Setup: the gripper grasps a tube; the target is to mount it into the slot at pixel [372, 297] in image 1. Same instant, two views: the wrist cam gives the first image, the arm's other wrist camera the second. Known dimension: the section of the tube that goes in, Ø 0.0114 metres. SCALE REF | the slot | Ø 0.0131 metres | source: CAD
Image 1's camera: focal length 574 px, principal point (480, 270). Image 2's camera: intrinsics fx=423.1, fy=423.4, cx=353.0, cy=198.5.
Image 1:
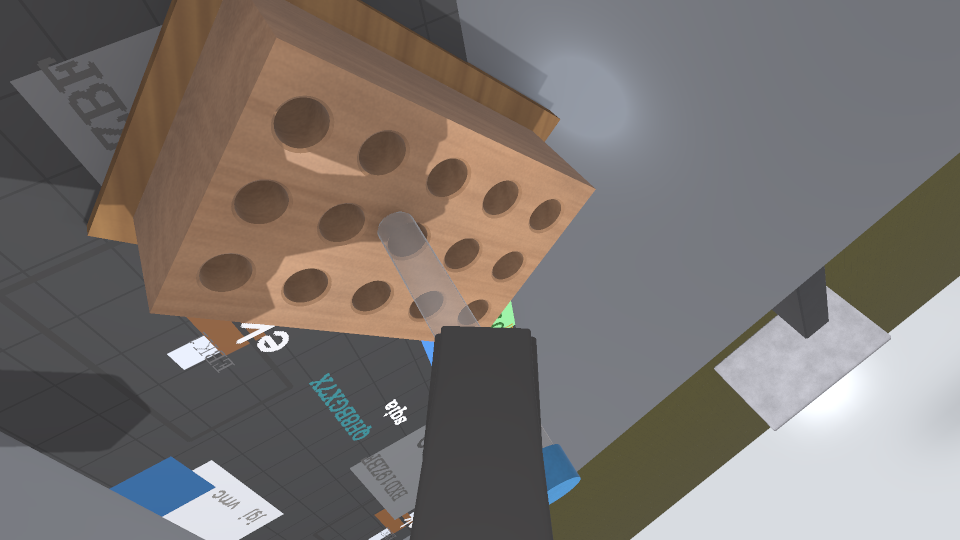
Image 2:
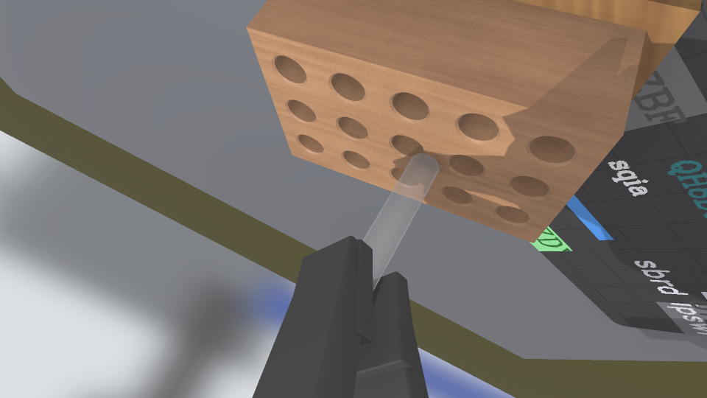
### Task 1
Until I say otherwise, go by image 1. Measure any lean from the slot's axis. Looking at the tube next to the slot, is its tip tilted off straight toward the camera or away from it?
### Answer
Its tip is tilted off toward the camera.

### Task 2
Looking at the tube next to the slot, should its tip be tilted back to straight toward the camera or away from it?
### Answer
Its tip should be tilted back away from the camera.

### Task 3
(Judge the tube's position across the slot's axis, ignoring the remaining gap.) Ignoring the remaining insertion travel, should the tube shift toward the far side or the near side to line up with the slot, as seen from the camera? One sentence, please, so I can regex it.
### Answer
It should shift toward the far side.

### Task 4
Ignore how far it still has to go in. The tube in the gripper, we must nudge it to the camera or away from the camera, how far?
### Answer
Away from the camera, 23.7 mm.

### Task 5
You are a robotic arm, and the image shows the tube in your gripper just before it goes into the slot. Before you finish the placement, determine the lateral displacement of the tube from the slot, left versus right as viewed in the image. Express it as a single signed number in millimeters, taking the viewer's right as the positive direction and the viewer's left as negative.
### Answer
+16.9 mm

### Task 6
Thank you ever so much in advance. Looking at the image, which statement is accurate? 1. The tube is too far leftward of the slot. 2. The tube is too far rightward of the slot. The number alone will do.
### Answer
2

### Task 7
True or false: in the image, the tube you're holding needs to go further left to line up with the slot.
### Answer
True
